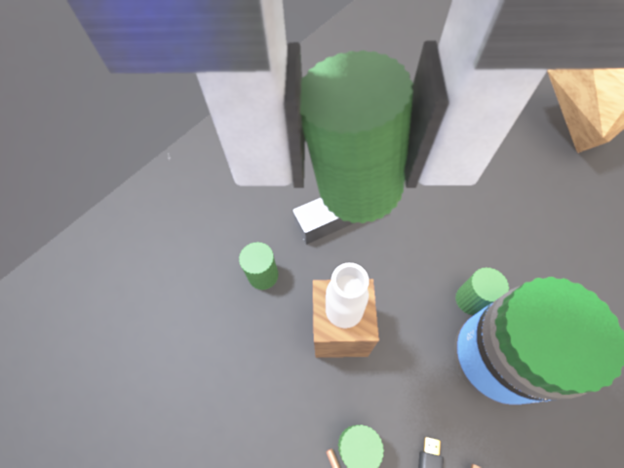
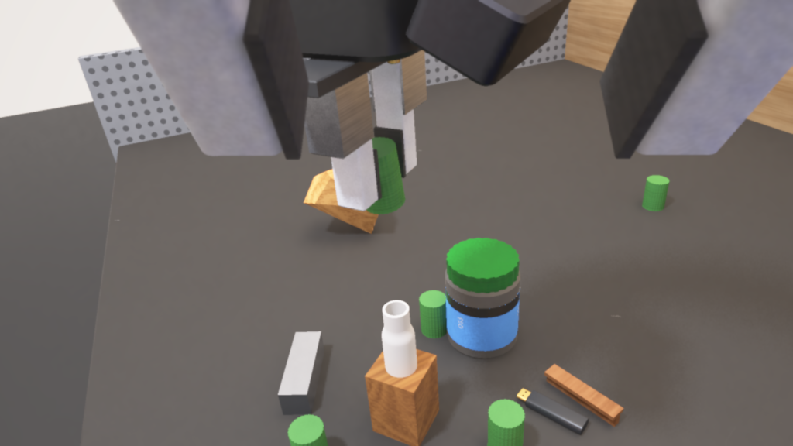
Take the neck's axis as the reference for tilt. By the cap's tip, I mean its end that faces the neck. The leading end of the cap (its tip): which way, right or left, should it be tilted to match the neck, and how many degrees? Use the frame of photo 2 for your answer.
Left, 5°
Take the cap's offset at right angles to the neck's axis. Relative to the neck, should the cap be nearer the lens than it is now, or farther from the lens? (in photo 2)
Farther
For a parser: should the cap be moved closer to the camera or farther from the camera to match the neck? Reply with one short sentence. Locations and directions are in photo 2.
It should be moved farther from the camera.
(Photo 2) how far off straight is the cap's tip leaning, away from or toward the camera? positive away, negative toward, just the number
+6°
